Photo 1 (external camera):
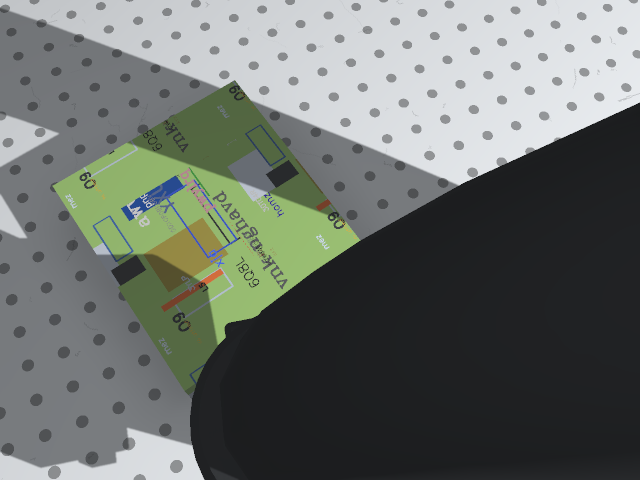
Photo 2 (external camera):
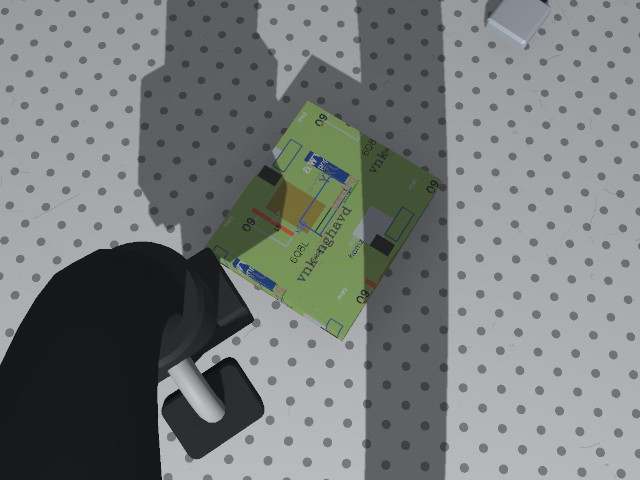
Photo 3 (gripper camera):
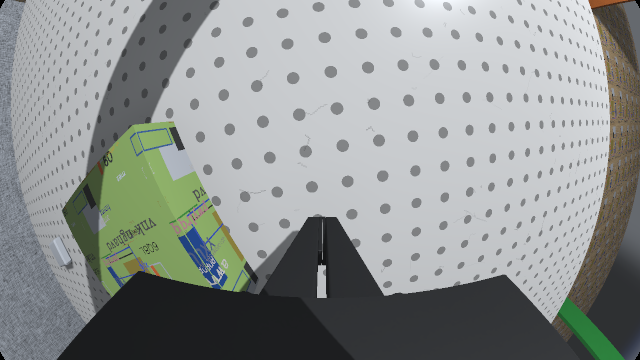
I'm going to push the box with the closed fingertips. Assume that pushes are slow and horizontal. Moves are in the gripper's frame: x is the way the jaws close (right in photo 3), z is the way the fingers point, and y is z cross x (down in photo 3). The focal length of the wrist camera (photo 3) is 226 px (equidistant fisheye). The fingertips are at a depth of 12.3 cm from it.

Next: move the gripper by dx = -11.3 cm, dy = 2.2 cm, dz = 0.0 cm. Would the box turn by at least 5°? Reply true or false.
false

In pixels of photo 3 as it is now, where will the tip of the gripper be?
(163, 242)

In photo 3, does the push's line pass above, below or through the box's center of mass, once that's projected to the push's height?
Through it

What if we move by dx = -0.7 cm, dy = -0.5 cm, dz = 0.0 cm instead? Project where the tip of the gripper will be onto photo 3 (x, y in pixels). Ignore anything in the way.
(309, 215)

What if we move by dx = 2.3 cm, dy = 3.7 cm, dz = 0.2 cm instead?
(357, 273)
